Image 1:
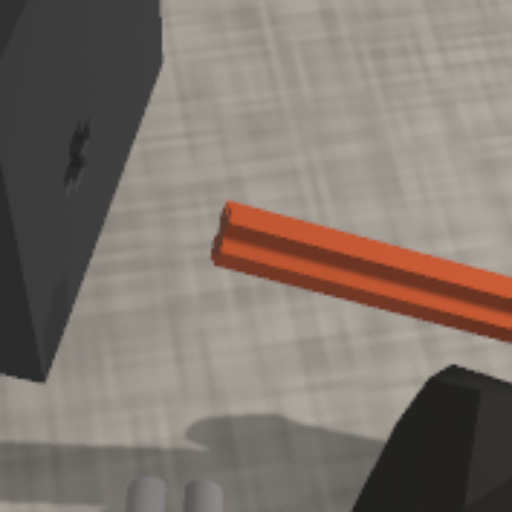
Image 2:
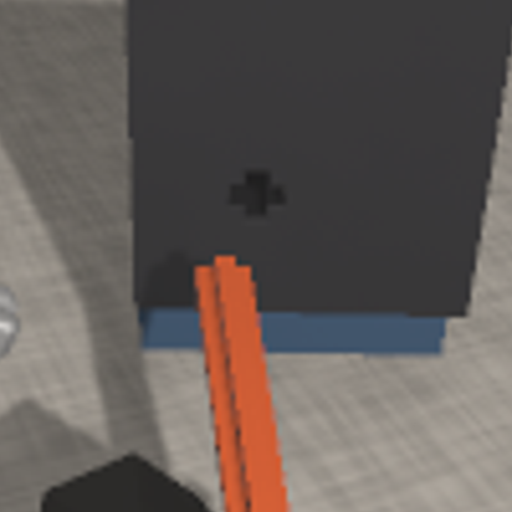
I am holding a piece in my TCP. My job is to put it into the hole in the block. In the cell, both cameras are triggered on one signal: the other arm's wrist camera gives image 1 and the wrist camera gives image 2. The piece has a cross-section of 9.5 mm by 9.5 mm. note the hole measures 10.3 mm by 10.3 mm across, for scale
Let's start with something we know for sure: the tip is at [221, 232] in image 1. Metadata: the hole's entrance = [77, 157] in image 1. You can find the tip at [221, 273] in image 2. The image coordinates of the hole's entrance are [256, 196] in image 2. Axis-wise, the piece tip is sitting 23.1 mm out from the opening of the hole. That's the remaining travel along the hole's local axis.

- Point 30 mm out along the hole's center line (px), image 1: [278, 199]
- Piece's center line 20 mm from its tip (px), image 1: [352, 267]
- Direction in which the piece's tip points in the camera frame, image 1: [-0.95, -0.25, -0.17]
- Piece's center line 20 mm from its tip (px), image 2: [235, 365]
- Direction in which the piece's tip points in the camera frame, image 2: [-0.15, -0.80, 0.58]
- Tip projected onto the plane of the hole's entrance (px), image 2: [223, 206]
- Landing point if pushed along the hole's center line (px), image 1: [66, 199]
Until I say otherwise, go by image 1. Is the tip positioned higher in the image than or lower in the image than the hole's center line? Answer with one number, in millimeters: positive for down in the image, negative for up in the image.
+6
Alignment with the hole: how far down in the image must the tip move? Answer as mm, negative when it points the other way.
-6
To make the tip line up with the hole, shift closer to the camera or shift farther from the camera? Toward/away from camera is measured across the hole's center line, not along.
Farther
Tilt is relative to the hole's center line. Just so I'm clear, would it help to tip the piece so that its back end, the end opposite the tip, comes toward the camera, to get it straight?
Yes
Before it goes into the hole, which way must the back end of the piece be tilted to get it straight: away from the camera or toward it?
The back end must be tilted 18° toward the camera.
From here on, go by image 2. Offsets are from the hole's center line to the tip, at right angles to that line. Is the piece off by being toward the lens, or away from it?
Away from the lens, 2 mm.
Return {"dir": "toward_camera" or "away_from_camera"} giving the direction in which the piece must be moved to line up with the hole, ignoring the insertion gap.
{"dir": "toward_camera"}
